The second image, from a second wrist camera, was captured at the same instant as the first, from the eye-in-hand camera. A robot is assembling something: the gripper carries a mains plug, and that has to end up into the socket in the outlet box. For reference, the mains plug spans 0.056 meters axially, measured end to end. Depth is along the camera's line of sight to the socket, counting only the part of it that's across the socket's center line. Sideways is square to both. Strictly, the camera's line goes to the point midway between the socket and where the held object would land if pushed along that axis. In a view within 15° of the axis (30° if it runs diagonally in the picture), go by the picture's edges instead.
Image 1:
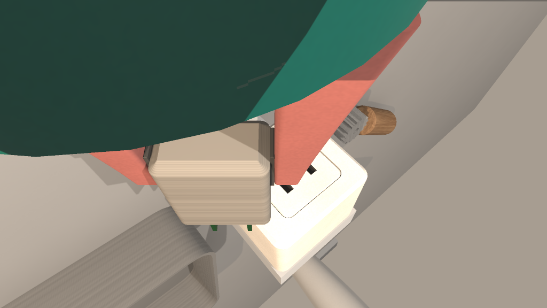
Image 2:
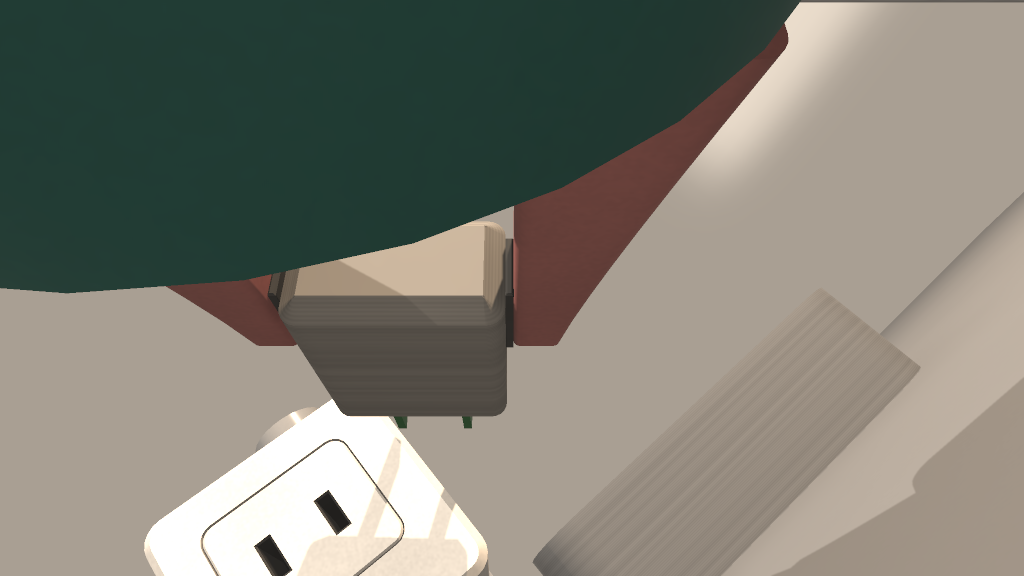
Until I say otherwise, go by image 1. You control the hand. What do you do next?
Roll the mains plug 40° anticlockwise, as seen from its back end. Move the mains plug 26.0 mm to the right and 19.4 mm away from the viewer. Then guide it straight in.
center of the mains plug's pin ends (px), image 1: (233, 222)
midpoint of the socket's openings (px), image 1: (295, 174)
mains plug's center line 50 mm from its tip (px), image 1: (213, 154)
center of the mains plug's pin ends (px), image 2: (436, 413)
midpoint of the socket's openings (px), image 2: (303, 534)
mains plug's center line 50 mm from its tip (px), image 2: (399, 285)
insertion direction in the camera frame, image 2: [-0.02, 0.52, 0.85]
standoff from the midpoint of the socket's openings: 5.1 mm
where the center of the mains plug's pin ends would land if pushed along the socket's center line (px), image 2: (438, 422)
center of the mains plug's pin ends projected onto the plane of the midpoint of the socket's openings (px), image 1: (234, 227)
